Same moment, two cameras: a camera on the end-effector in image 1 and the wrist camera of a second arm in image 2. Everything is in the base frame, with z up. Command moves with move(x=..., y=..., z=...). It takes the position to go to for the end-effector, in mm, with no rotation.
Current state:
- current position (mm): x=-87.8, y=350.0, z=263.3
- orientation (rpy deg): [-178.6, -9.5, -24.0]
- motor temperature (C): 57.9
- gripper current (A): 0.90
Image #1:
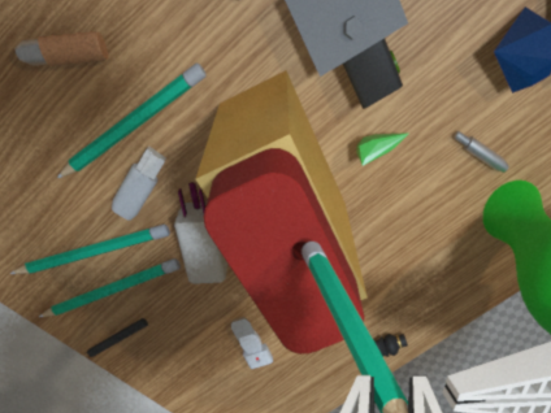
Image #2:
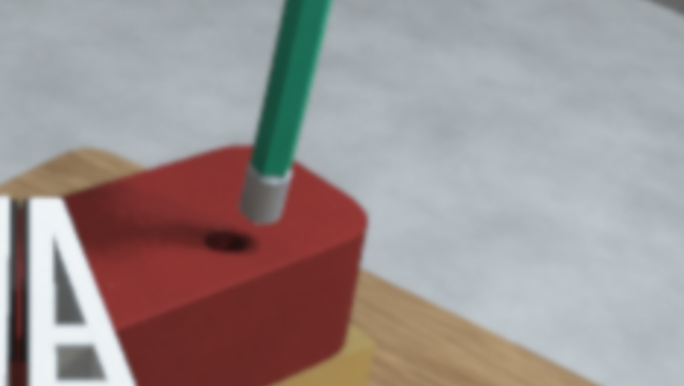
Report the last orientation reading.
[-178.6, -9.5, -24.0]
